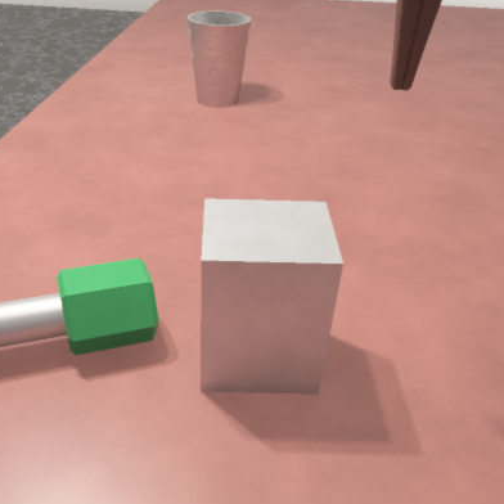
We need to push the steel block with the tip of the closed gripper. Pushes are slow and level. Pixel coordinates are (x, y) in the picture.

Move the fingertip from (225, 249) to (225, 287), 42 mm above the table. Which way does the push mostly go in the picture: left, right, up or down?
down

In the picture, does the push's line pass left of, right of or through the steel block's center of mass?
Left of it

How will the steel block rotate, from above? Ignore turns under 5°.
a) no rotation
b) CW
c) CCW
c
